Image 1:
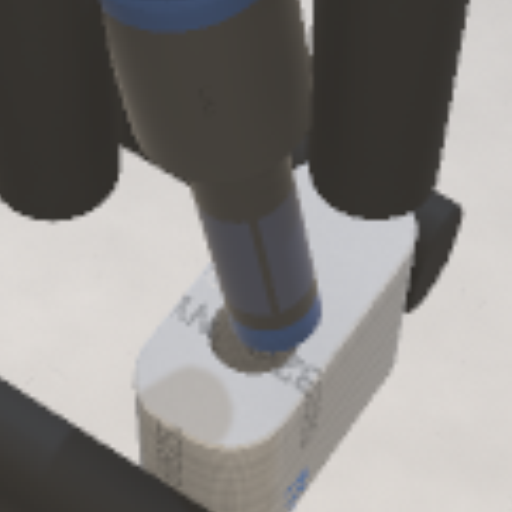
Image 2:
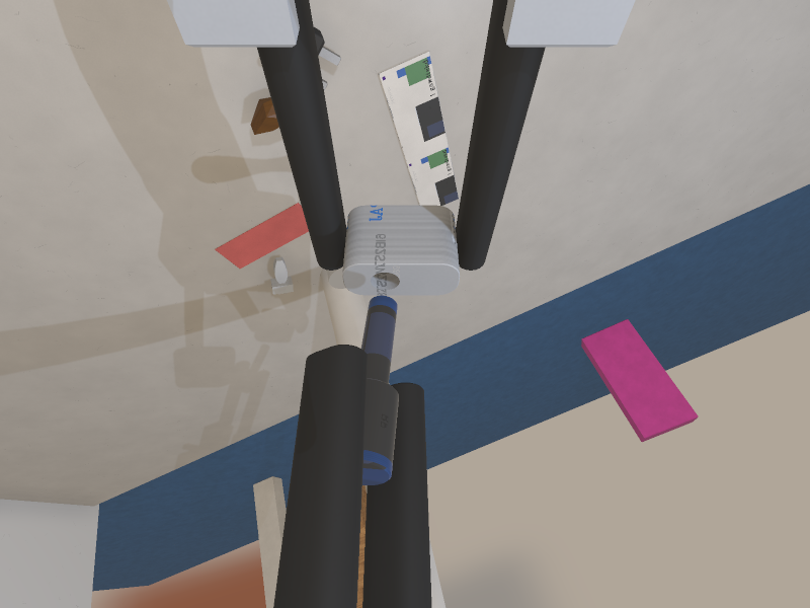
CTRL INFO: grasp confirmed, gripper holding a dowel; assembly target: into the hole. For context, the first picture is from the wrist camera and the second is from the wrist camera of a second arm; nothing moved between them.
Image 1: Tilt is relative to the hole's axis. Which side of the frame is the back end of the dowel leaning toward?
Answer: Left

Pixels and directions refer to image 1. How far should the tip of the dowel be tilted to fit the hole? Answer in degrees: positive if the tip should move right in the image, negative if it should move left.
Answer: -9°

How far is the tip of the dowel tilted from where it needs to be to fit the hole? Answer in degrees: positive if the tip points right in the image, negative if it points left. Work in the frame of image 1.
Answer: +9°

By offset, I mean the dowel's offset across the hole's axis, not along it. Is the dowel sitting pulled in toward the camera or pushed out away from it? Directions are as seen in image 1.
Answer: Pulled in toward the camera, 1.9 mm.

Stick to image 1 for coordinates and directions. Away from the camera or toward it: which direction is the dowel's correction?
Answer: Away from the camera.

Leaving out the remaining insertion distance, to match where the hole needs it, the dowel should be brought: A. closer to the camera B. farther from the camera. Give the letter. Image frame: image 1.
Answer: B

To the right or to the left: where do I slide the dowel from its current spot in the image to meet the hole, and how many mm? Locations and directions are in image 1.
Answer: To the left, 2.2 mm
